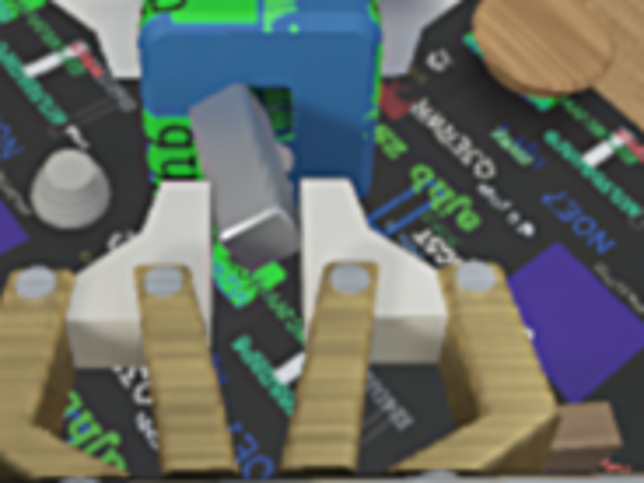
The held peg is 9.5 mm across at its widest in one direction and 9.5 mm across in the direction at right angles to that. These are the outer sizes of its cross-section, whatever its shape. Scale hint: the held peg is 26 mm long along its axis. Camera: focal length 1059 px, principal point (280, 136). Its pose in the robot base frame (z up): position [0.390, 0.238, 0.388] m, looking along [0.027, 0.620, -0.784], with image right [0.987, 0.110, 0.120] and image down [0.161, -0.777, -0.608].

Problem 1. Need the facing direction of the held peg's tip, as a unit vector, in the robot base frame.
[-0.30, 0.94, -0.17]
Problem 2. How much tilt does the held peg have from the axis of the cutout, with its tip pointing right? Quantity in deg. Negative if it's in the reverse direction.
-10.9
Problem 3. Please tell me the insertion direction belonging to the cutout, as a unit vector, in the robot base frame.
[-0.12, 0.98, -0.15]
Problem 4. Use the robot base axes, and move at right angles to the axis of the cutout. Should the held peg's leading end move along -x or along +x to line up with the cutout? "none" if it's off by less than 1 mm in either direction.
+x
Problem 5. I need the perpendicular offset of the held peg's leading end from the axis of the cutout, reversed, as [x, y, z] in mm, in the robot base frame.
[4.4, 0.5, -0.4]
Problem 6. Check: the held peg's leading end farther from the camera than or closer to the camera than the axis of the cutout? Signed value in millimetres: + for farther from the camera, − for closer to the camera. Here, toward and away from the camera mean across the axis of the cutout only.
-1
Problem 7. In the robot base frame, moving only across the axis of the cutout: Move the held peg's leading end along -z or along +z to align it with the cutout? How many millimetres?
0 mm
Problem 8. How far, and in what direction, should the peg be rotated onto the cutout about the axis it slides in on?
26.9 degrees clockwise
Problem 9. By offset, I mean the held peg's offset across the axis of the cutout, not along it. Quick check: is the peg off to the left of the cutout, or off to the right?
It's off to the left.
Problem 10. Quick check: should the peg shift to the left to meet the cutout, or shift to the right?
It should shift to the right.
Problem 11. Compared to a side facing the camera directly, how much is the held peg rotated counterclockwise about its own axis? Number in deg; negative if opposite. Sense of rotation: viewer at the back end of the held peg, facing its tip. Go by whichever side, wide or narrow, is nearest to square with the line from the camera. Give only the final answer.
17.2
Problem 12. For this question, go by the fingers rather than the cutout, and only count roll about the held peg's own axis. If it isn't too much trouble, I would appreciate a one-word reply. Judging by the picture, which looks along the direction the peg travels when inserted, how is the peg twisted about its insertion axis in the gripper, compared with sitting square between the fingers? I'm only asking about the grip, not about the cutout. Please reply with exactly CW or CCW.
CCW
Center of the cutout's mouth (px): (257, 112)
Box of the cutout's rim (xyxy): [221, 84, 293, 138]
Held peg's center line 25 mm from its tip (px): (262, 238)
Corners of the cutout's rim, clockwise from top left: (221, 85), (293, 84), (292, 137), (223, 138)
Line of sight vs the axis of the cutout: 42.3°
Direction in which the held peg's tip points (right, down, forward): [-0.21, -0.67, 0.71]
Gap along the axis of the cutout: 1 mm
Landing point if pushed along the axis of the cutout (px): (228, 108)
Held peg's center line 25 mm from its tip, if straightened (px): (226, 242)
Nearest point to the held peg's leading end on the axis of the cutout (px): (257, 117)
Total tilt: 10.9°
